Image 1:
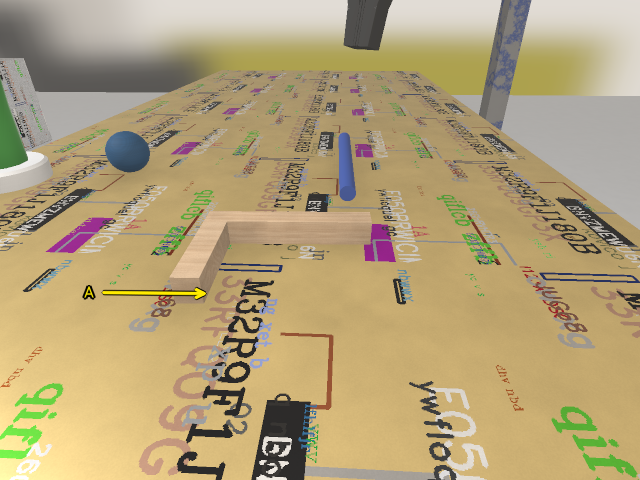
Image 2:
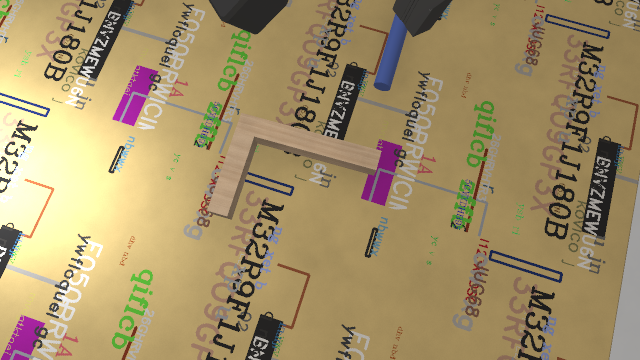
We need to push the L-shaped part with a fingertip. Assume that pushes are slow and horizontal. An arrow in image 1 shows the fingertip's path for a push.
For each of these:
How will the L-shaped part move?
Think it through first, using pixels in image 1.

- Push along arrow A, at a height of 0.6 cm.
Center of mass: (260, 237)
Path: (103, 292) to (204, 293)
Looking along the push, its line passes 6.5 cm right of the center of mass.
Pushing on the right turns it counterclockwise.
Answer: It slides, and turns counterclockwise by about 20° (seen from above).
